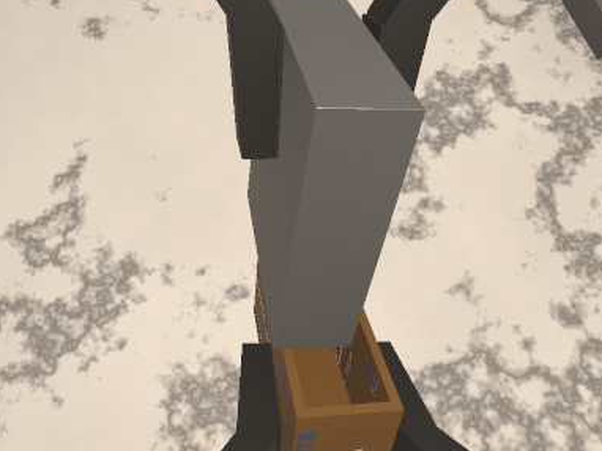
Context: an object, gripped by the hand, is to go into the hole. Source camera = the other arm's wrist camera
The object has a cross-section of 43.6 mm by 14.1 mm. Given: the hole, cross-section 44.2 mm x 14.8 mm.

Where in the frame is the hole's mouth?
[319, 309]
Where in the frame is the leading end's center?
[291, 260]
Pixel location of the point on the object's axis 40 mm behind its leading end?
[322, 88]
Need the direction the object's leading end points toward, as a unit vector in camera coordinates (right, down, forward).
[-0.08, 0.79, 0.61]
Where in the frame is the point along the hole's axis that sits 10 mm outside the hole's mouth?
[325, 271]
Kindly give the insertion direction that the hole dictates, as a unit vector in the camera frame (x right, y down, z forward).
[-0.05, 0.84, 0.54]
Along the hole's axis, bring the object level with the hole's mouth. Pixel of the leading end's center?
[289, 280]
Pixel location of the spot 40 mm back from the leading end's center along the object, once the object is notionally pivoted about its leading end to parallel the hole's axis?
[312, 79]
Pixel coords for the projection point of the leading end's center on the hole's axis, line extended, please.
[322, 288]
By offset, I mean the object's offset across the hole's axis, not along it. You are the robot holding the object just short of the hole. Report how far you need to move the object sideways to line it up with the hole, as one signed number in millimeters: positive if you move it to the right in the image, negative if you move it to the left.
+7.0 mm
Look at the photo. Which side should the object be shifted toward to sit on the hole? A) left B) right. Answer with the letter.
B
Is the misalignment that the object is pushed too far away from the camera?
Yes
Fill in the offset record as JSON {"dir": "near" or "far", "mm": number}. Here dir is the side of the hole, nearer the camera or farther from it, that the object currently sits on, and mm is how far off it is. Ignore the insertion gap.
{"dir": "far", "mm": 7.2}
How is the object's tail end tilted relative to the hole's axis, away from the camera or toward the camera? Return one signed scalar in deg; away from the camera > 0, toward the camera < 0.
-5
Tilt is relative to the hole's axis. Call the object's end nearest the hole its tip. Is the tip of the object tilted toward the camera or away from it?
away
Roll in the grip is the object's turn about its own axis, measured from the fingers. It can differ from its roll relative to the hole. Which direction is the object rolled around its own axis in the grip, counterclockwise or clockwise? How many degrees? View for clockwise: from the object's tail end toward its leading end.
0 deg
